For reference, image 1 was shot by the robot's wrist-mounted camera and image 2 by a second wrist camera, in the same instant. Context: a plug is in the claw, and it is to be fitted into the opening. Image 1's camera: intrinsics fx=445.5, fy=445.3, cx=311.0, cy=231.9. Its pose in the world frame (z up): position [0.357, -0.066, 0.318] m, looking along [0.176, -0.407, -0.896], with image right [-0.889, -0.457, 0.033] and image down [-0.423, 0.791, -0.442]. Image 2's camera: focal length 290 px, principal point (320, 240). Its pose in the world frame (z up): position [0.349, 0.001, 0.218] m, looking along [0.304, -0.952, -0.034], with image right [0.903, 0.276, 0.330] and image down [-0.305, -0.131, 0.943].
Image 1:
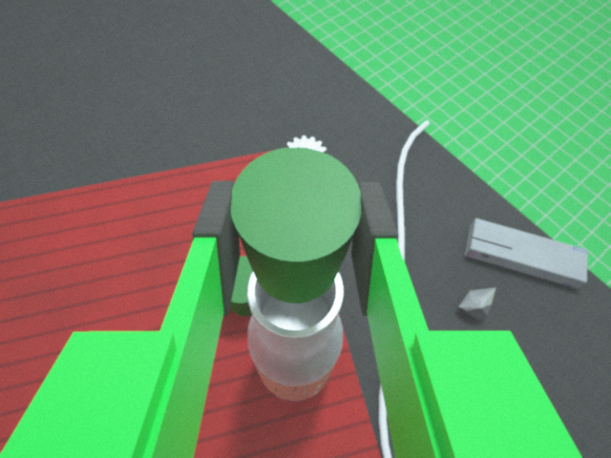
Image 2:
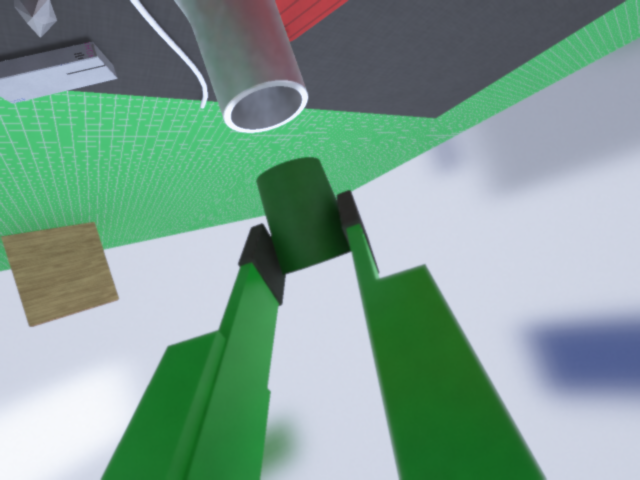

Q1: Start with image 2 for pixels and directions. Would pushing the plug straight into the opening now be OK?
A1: Yes. It's lined up and straight, so guide it straight in.
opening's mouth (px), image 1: (295, 289)
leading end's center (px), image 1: (296, 261)
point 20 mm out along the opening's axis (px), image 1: (295, 270)
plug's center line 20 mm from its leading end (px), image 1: (296, 235)
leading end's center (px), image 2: (288, 172)
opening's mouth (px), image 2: (267, 110)
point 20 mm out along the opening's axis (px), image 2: (282, 153)
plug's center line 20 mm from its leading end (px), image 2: (304, 216)
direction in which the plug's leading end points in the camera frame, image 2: [-0.33, -0.94, 0.04]
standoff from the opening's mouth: 28.3 mm
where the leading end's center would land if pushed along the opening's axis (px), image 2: (266, 110)
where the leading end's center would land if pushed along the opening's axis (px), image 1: (295, 289)
